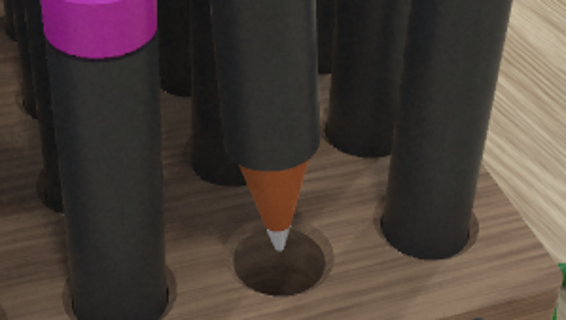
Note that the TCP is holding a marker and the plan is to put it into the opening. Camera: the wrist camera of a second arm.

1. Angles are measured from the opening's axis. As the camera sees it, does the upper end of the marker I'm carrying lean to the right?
No
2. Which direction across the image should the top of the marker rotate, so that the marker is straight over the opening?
Right
